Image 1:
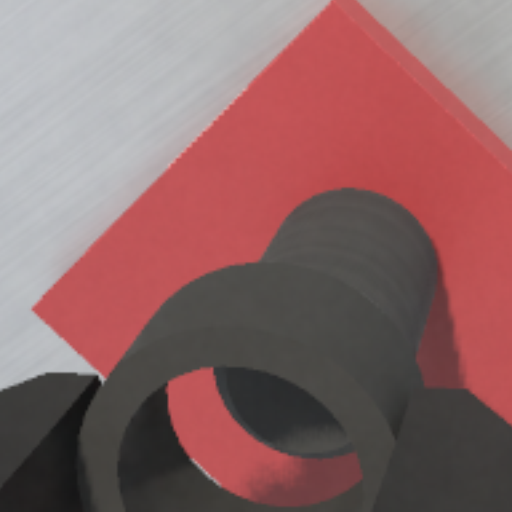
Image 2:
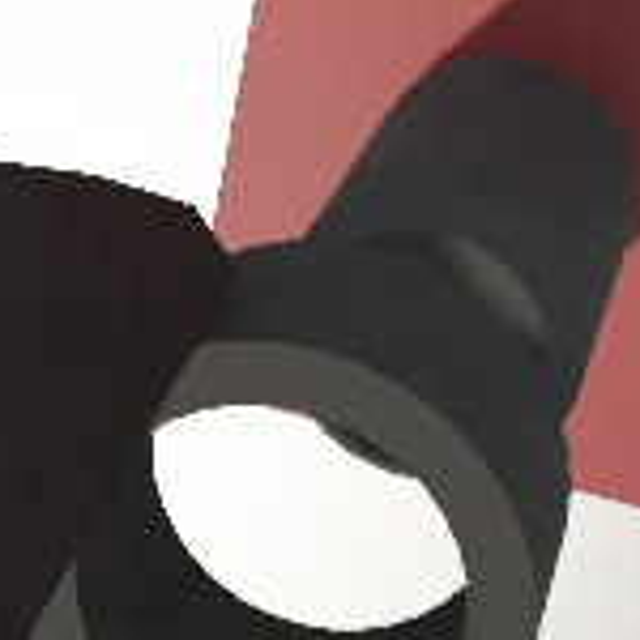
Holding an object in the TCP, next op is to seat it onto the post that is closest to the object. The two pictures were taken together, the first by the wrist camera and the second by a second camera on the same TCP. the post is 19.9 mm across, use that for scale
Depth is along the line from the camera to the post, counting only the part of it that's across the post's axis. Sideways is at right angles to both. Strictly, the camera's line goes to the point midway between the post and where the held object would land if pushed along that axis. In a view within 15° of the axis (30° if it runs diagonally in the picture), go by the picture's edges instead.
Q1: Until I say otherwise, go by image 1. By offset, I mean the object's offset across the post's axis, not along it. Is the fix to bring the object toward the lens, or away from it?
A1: Away from the lens, 3.1 mm.

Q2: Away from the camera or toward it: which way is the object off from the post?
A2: toward

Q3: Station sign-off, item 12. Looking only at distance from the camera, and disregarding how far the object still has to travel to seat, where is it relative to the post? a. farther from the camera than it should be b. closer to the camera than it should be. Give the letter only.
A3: b

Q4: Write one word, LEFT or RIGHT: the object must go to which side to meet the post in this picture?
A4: RIGHT

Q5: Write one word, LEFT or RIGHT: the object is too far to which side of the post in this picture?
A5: LEFT
